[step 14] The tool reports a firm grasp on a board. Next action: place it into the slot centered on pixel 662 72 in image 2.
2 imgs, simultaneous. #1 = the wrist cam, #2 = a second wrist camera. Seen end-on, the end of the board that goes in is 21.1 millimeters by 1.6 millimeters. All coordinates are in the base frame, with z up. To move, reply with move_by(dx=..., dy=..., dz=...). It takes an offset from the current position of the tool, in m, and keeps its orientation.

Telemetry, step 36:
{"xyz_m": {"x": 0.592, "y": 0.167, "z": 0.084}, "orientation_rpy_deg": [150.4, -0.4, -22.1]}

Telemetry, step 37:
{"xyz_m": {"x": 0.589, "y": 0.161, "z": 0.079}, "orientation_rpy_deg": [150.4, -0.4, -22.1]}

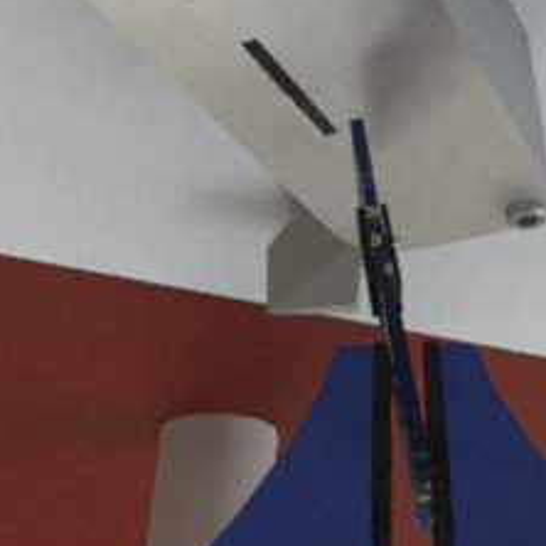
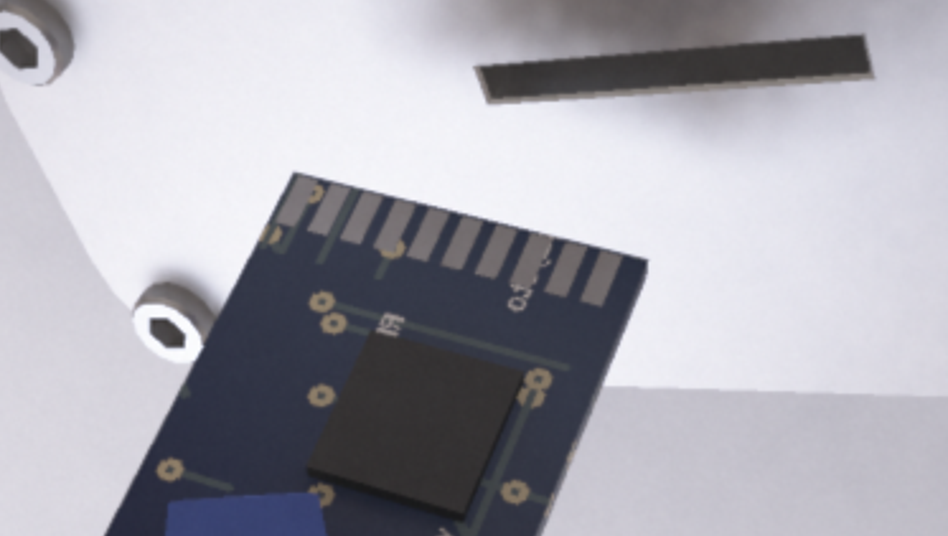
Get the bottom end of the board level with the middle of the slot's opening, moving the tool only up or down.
move_by(dx=0.000, dy=0.000, dz=-0.007)

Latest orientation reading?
[150.4, -0.4, -22.1]
